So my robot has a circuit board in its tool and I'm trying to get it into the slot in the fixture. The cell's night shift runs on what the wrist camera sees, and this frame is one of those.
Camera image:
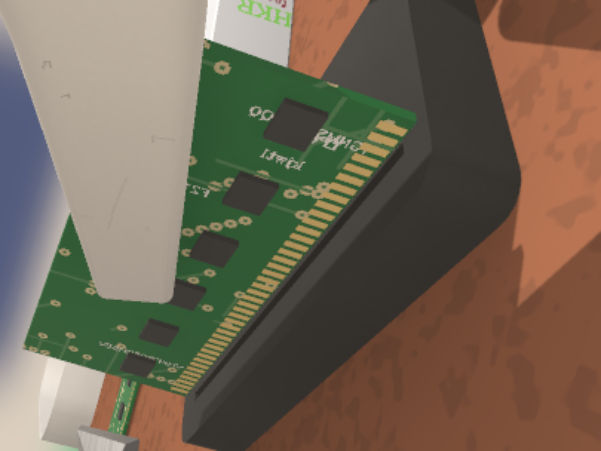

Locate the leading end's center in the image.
(270, 292)
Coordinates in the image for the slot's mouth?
(272, 304)
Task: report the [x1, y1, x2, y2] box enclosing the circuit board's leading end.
[189, 124, 408, 393]
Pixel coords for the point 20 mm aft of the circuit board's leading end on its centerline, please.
(154, 256)
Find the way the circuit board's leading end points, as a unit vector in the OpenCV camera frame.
[0.95, 0.31, 0.11]
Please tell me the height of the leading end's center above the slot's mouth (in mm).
4
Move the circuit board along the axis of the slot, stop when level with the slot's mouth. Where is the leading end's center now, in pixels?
(293, 299)
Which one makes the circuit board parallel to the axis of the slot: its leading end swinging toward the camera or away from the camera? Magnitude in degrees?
1 degree away
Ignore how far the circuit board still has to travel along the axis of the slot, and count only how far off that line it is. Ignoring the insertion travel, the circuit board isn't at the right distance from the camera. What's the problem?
It's too close to the camera.
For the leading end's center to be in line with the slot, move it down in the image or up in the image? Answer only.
Down
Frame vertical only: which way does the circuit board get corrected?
Toward the bottom
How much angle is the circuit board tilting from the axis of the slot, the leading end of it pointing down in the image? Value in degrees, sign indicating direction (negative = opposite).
+2
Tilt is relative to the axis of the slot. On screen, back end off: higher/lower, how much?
Higher, 2°
